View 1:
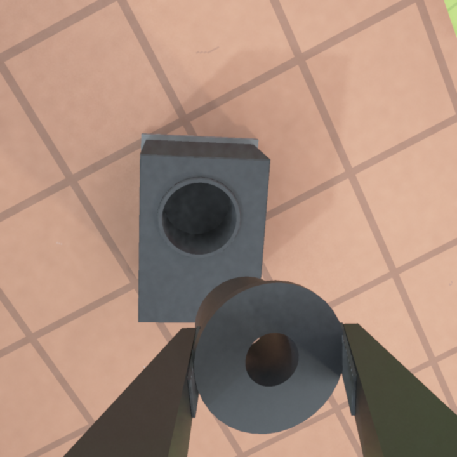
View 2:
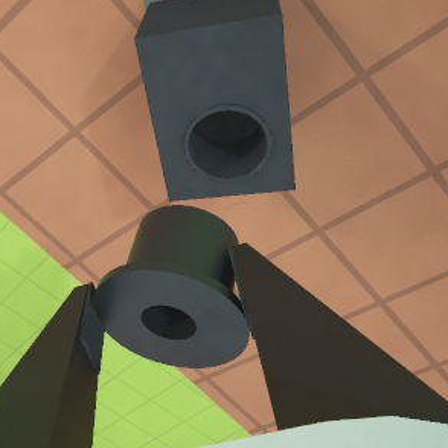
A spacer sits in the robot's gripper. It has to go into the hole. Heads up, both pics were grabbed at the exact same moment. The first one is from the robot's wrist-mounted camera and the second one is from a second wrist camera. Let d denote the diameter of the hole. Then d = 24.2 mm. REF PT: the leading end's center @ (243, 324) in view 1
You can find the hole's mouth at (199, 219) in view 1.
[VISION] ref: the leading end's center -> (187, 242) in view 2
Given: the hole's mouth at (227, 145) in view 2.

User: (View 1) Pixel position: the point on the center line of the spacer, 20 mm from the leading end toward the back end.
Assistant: (271, 358)
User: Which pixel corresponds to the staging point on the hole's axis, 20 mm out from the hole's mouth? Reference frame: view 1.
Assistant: (202, 237)
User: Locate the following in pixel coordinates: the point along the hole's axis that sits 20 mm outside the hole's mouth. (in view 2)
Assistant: (227, 180)
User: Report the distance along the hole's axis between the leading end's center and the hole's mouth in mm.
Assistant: 57.4 mm
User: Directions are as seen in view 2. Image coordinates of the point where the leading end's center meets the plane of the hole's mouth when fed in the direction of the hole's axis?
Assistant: (198, 122)
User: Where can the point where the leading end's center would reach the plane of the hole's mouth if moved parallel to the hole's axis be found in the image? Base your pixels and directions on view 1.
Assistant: (221, 246)
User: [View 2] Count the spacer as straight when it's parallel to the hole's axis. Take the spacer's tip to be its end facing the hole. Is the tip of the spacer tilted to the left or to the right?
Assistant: The tip is tilted to the right.
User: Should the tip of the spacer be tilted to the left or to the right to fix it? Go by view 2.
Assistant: The tip should be tilted to the left.
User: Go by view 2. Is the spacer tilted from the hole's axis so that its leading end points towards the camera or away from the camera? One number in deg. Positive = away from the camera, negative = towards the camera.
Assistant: -8.6
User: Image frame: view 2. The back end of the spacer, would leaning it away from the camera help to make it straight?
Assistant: No
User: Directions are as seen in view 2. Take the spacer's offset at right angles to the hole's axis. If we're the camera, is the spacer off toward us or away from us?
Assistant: toward us
